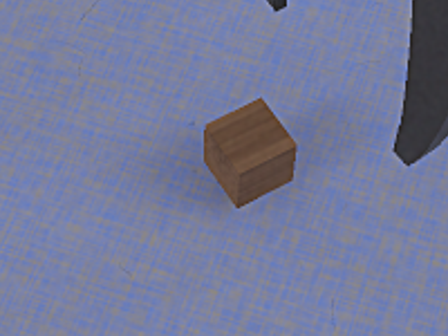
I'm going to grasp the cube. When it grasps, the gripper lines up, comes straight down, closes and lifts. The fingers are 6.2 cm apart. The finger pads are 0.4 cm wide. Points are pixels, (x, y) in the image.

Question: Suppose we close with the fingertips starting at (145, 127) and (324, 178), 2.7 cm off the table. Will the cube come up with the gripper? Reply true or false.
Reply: false
